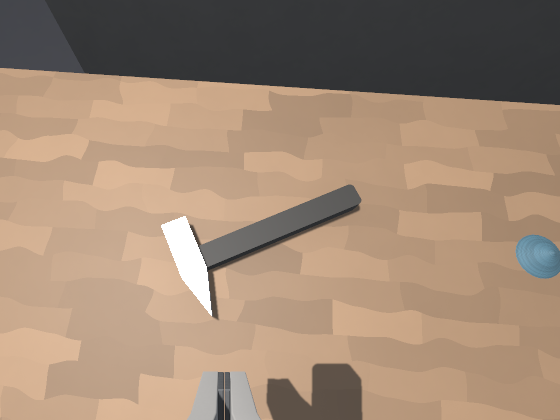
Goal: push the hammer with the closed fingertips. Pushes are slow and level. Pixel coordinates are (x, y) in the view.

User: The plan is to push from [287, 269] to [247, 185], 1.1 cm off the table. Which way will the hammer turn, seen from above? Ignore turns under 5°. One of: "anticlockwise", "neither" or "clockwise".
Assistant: anticlockwise
